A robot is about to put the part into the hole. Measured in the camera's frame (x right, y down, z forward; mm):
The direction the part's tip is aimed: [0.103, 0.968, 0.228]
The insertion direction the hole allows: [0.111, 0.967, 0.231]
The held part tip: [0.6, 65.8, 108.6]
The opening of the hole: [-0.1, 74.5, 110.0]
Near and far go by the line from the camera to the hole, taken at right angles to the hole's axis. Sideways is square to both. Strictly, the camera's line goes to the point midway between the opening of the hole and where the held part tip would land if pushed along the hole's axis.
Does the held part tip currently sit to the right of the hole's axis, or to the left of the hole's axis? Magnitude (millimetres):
1.7 mm right
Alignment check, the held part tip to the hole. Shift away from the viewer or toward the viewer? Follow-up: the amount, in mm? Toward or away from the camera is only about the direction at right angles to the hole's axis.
0.5 mm toward
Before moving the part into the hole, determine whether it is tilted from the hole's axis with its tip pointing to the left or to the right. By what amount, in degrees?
0.5° left
